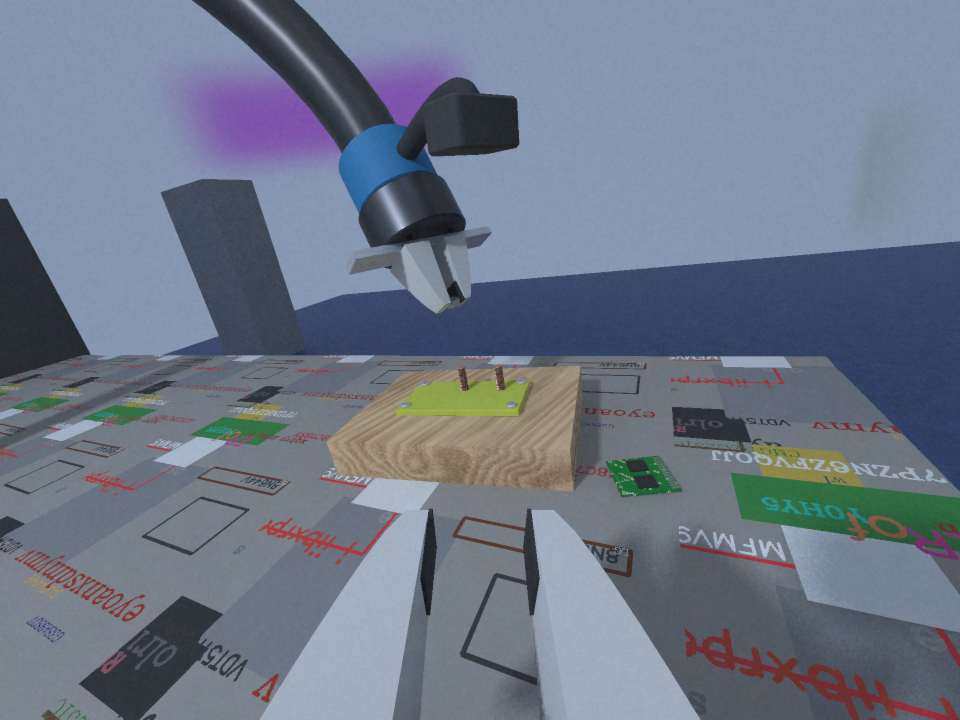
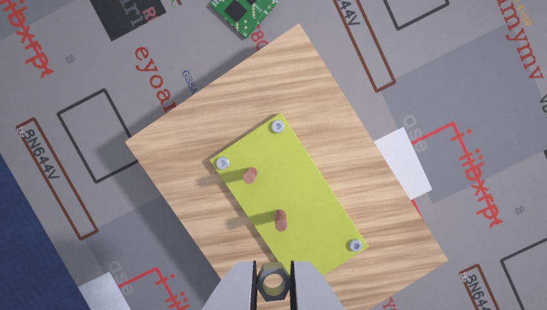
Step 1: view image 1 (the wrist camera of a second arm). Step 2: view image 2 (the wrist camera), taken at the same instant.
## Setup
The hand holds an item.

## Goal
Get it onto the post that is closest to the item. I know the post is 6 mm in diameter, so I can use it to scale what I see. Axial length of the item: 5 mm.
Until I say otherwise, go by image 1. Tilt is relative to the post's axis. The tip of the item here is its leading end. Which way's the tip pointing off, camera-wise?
Away from the camera.
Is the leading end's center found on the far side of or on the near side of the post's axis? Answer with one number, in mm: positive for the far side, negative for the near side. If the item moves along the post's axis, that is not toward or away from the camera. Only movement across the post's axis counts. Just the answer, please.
3.4
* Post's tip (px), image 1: (460, 366)
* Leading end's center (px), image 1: (453, 305)
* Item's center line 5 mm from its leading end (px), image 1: (451, 299)
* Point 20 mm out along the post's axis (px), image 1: (456, 340)
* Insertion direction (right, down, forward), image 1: [0.15, 0.93, 0.34]
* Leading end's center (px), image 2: (272, 277)
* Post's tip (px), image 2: (281, 225)
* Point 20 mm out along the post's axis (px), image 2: (282, 242)
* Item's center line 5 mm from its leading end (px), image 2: (274, 284)
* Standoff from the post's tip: 44.2 mm
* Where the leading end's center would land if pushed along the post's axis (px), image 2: (273, 228)
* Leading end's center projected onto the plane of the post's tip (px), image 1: (463, 364)
